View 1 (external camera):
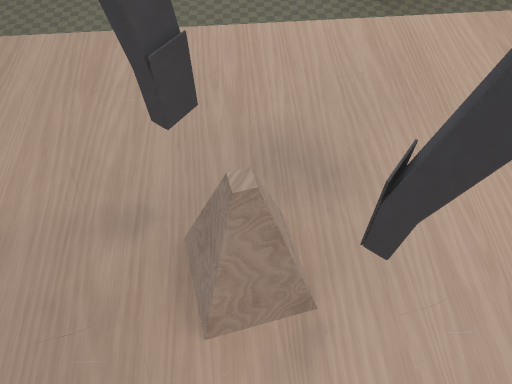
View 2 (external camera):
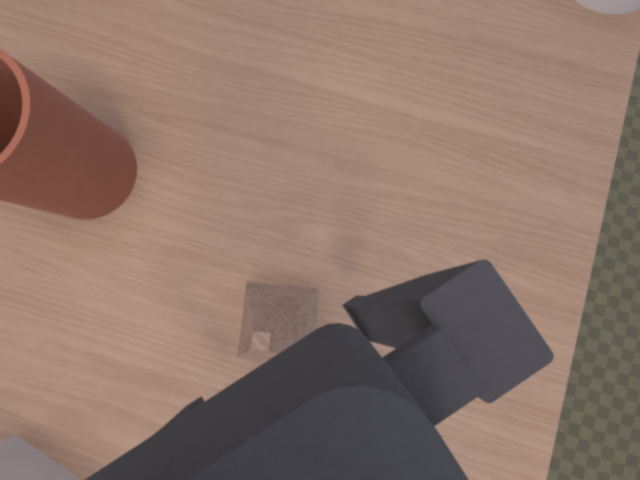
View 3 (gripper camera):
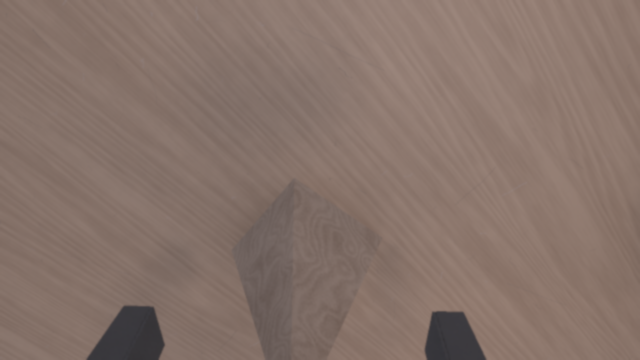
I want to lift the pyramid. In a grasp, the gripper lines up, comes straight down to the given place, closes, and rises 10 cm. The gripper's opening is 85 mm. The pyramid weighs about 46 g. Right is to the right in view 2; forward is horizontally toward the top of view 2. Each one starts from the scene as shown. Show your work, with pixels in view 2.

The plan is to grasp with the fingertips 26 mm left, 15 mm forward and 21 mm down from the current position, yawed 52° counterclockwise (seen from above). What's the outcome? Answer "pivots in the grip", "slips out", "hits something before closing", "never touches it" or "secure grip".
Open fingertips: (232, 406) and (250, 256)
Their height above the table: 42 mm
Way in: clear.
The fingers overlap it by 20 mm from their tips.
Width at the pads: 26 mm
Once gripped, the pads press on it about 15° from head-on.
Weight: about 46 g
Center of mass: (274, 326), 10 mm horizontally from the middle of where it's gripped
The pads can hold that.
Answer: secure grip

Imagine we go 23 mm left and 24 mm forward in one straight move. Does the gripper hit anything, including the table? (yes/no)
Path of the gripper's tip: (281, 364) to (238, 318)
Height above the table: 63 mm to 63 mm
Nothing is in the way.
Answer: no

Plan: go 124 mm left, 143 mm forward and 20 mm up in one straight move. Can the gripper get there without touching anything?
Path of the gripper's tip: (281, 364) to (33, 80)
Height above the table: 63 mm to 83 mm
After 141 mm, a finger hits the mug at (14, 185).
Answer: No

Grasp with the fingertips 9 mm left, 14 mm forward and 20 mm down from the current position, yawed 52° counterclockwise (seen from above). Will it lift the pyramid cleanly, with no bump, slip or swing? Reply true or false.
Open fingertips: (260, 407) and (277, 256)
Their height above the table: 43 mm
Way in: clear.
The fingers overlap it by 29 mm from their tips.
Width at the pads: 25 mm
Once gripped, the pads press on it about 15° from head-on.
Weight: about 46 g
Center of mass: (274, 326), 0 mm horizontally from the middle of where it's gripped
The pads can hold that.
Answer: true

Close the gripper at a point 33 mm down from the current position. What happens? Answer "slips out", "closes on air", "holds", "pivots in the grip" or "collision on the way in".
Open fingertips: (227, 390) and (346, 313)
Their height above the table: 30 mm
Way in: clear.
The fingers overlap it by 38 mm from their tips.
They meet a corner or a slope.
That's too steep for friction to hold.
Answer: slips out

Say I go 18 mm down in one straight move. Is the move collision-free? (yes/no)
Path of the gripper's tip: (281, 364) to (285, 356)
Height above the table: 63 mm to 44 mm
Nothing is in the way.
Answer: yes
